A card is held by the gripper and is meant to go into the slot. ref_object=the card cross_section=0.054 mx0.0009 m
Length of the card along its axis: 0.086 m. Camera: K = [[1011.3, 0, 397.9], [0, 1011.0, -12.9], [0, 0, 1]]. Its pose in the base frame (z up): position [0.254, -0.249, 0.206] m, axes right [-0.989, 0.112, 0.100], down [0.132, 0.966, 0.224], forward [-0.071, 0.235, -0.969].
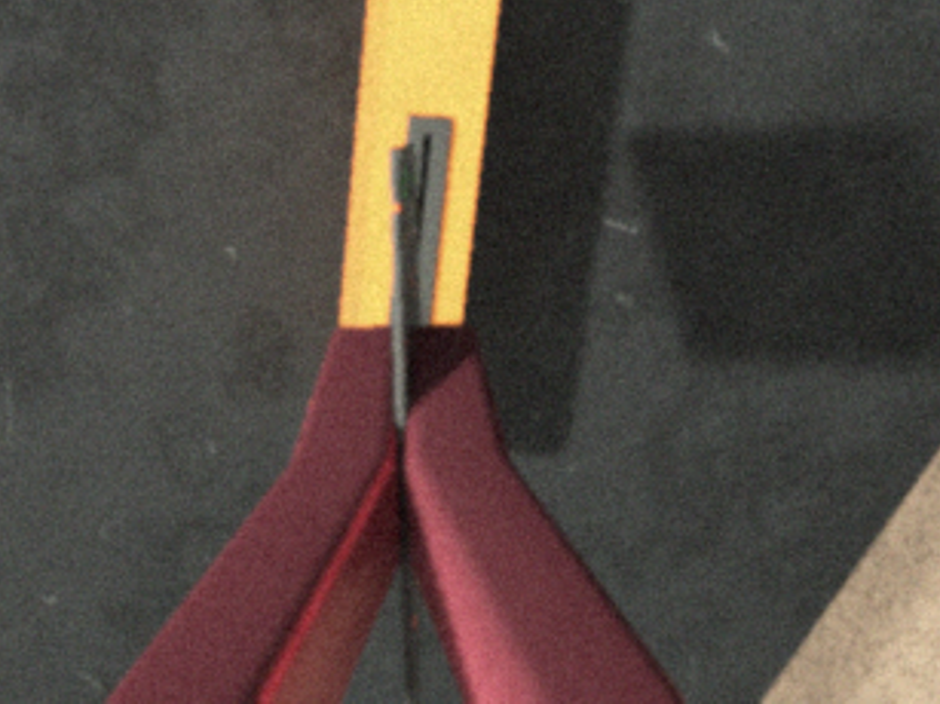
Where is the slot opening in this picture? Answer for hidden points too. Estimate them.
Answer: (416,261)
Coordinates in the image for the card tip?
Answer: (417,300)
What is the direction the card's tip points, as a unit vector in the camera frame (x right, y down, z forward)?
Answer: [0.04, 0.15, 0.99]
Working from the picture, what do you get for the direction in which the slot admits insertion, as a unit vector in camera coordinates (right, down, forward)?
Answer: [-0.10, -0.22, 0.97]
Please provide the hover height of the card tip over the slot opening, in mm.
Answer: 28.4 mm
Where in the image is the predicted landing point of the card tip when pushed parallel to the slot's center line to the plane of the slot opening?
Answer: (401,226)
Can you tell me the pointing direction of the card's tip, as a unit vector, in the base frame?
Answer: [-0.09, 0.38, -0.92]
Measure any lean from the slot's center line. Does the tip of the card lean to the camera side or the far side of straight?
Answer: It leans to the far side, by 23°.
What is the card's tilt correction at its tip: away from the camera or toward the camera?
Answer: The tip needs 23° toward the camera.
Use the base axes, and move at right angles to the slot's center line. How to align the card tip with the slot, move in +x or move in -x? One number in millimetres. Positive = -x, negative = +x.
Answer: 2.2
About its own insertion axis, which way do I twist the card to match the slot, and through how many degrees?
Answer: Clockwise, through 6 degrees.
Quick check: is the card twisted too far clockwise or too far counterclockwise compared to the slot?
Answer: counterclockwise
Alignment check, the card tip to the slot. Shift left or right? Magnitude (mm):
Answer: Right, 1.4 mm
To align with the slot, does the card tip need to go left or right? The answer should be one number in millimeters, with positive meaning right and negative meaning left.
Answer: 1.4
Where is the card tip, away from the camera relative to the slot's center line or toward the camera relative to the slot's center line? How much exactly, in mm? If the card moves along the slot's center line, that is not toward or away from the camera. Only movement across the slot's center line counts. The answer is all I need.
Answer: Toward, 8.3 mm
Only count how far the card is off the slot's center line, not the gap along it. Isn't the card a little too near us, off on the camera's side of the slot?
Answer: Yes
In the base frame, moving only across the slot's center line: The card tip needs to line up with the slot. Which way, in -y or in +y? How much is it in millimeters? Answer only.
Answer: +y, 8.1 mm
